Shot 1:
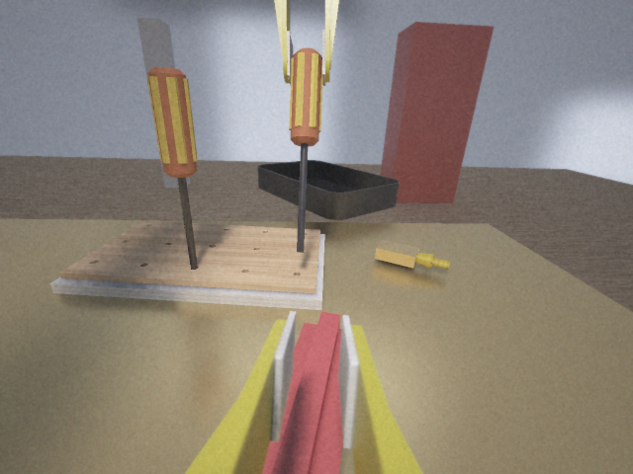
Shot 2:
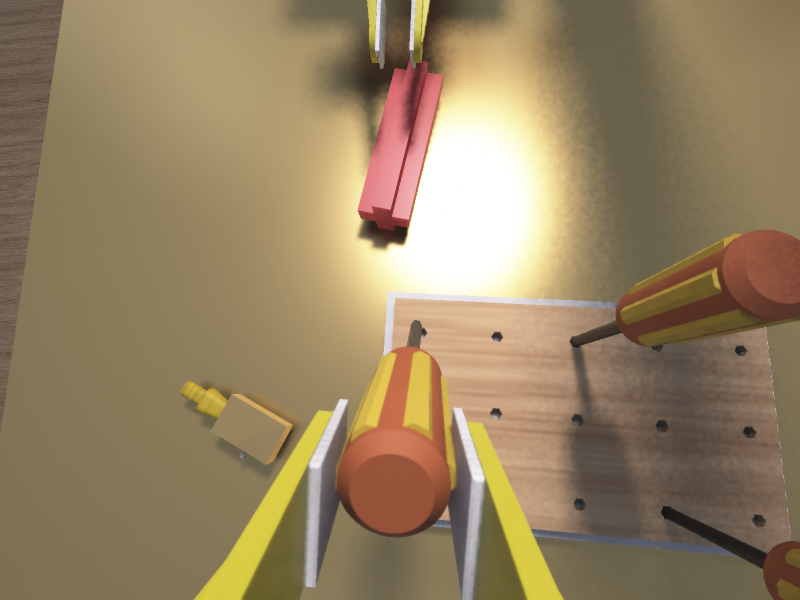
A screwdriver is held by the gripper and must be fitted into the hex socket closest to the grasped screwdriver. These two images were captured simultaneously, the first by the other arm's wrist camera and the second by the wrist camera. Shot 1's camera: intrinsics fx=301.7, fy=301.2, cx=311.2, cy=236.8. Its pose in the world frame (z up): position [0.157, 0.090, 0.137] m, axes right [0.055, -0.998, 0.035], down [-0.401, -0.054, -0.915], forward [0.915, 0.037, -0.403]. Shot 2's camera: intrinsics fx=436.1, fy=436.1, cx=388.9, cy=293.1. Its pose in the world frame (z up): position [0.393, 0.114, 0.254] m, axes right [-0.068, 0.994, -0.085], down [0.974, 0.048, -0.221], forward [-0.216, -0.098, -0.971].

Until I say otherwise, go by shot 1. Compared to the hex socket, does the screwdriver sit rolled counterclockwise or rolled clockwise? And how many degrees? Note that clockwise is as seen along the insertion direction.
clockwise, 1°
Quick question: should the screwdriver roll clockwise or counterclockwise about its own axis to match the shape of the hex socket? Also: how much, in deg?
counterclockwise, 1°
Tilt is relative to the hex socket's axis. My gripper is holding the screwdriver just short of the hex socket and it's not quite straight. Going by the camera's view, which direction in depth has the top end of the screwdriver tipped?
Away from the camera
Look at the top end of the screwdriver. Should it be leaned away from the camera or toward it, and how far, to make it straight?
Toward the camera, 21 degrees
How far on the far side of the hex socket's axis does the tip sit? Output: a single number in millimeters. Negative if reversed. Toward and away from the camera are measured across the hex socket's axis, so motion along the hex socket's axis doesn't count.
-1.5
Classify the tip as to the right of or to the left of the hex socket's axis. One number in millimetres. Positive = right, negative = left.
2.1
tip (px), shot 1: [300, 252]
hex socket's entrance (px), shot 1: [297, 273]
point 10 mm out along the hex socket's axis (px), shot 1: [297, 262]
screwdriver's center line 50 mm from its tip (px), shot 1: [302, 185]
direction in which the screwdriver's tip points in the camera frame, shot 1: [-0.04, 1.00, 0.05]
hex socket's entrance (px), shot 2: [421, 332]
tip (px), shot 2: [416, 324]
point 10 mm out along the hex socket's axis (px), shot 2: [421, 330]
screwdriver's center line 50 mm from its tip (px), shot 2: [412, 351]
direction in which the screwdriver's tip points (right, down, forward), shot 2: [0.09, -0.14, 0.99]
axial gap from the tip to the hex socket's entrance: 19.7 mm
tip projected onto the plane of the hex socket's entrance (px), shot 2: [417, 330]
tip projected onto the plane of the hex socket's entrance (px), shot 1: [299, 274]
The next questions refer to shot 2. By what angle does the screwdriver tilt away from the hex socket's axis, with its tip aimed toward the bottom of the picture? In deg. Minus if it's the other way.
-21
